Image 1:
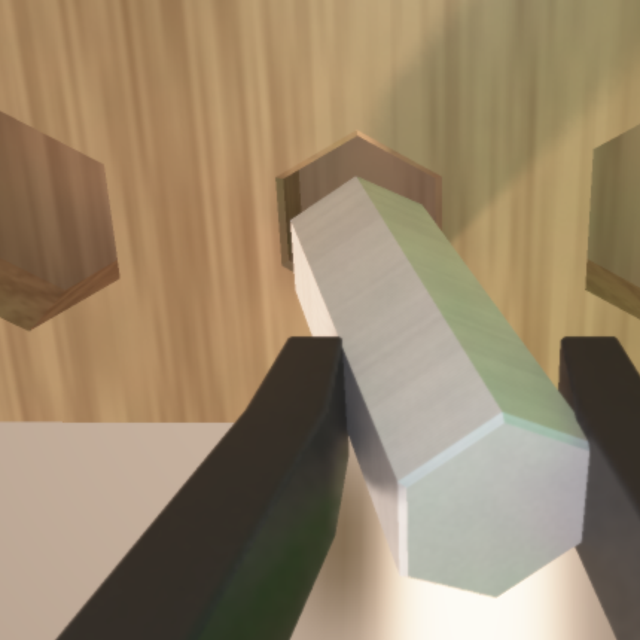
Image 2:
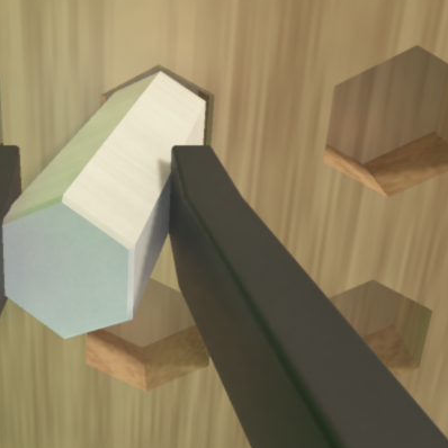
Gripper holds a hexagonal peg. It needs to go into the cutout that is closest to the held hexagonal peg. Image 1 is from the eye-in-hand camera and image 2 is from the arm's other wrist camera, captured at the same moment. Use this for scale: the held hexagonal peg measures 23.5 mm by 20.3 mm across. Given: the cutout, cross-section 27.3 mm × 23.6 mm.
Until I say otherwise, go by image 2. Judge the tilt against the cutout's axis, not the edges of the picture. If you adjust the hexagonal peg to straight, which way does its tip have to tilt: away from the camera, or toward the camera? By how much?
Toward the camera, 8 degrees
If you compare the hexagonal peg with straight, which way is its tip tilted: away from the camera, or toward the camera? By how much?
Away from the camera, 8 degrees
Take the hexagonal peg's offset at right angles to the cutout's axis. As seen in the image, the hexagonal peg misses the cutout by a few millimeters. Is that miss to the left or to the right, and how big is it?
To the right, 0.7 mm
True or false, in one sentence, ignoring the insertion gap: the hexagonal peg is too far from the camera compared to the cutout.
False, it is not too far from the camera.
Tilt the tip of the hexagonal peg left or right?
Left
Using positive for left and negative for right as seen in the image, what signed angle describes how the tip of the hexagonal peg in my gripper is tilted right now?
-16°
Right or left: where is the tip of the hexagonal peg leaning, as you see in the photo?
right
